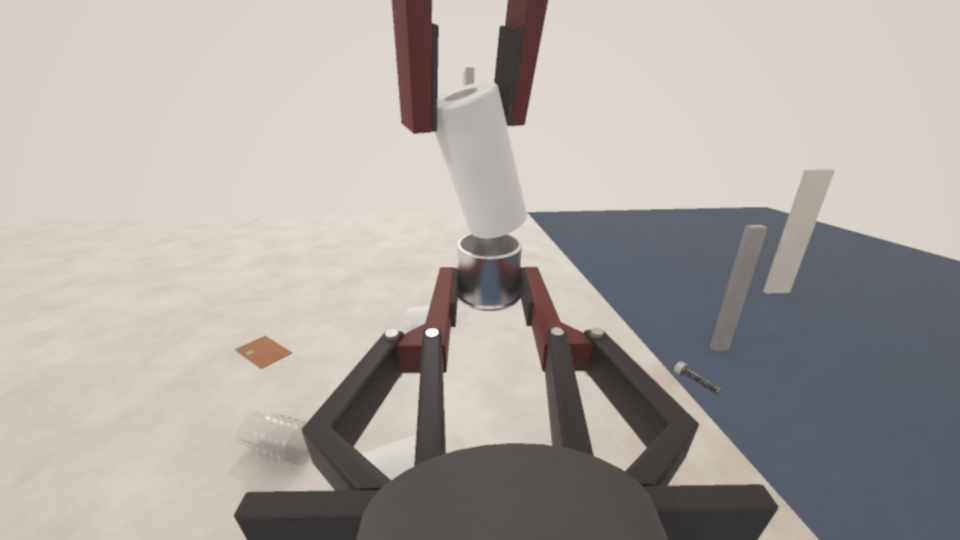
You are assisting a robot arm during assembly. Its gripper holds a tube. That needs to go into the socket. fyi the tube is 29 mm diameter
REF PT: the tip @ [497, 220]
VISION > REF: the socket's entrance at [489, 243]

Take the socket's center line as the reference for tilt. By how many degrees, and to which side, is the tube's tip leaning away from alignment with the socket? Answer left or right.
15 degrees, right
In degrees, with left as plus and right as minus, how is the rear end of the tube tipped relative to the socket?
+15°
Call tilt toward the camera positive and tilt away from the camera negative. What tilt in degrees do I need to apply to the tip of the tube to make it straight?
+10°
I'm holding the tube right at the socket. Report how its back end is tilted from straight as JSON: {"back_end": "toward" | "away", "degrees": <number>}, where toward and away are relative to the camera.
{"back_end": "toward", "degrees": 10}
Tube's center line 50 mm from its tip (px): [466, 115]
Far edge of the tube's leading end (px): [496, 206]
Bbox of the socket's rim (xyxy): [460, 231, 518, 256]
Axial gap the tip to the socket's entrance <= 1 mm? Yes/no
No
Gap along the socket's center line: 12.2 mm
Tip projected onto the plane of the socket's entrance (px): [496, 243]
